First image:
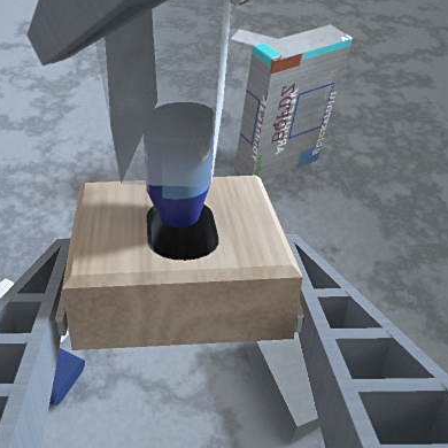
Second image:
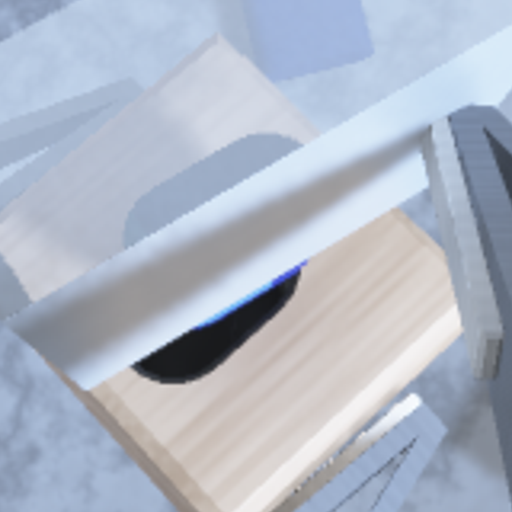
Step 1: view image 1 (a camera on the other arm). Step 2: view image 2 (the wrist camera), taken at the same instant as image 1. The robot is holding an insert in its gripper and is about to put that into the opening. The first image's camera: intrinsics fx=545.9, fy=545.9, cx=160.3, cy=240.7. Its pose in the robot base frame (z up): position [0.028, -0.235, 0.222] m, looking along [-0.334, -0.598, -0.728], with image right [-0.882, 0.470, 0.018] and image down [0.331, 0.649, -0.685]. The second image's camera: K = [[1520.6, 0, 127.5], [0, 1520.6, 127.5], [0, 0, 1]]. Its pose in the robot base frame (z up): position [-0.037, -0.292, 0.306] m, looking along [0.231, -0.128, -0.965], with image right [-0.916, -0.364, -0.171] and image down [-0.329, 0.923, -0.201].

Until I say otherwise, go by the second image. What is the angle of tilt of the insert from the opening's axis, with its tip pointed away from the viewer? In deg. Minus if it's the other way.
-1
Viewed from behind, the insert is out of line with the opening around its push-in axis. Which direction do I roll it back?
Counterclockwise
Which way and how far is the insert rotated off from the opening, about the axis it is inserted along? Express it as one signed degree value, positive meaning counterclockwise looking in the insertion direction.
-11°
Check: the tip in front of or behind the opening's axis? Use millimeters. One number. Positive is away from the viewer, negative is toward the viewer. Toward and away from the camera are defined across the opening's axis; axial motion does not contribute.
+1
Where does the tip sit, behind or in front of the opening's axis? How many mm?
Behind, 1 mm
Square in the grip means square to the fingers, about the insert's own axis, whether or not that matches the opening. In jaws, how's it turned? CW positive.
-32°
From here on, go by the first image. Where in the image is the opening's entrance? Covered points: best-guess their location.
[181, 227]
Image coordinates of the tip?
[180, 209]
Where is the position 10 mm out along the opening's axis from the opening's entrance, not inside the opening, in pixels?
[181, 182]
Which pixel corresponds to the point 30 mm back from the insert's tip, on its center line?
[178, 54]
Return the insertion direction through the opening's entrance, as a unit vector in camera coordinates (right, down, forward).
[0.03, 0.83, 0.55]
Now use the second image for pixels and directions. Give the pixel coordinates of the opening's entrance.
[204, 292]
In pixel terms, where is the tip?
[219, 272]
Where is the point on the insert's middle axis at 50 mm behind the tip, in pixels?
[243, 69]
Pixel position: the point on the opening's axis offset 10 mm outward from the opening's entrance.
[207, 264]
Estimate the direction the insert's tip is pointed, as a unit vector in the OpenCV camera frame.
[0.02, 0.39, 0.92]
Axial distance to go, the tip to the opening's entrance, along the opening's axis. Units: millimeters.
3 mm
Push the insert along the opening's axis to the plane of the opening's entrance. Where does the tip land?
[219, 280]
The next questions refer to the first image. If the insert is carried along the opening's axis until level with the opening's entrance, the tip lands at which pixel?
[181, 221]
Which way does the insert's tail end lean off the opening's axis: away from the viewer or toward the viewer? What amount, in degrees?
Away, 1°
